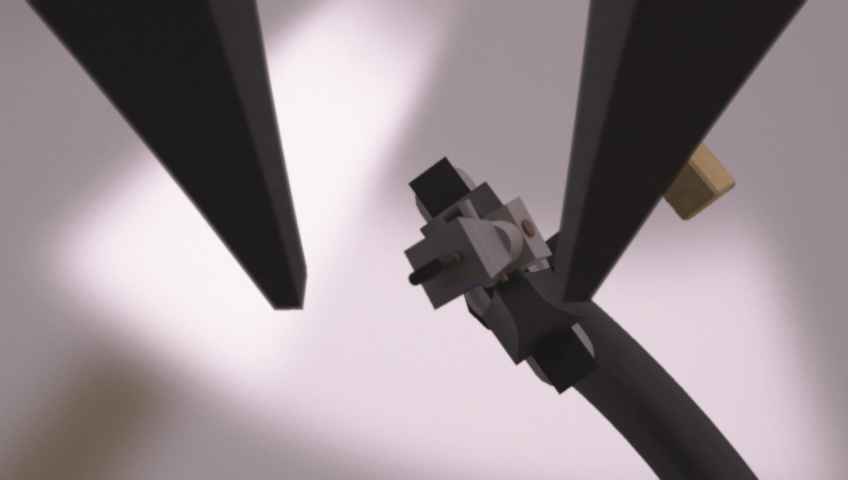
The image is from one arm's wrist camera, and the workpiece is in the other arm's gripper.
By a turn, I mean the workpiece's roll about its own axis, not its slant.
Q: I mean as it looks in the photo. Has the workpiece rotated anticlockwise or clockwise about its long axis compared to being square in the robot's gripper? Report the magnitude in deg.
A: 8° clockwise
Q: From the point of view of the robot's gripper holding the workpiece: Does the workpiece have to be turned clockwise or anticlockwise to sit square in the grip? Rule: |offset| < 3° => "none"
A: clockwise
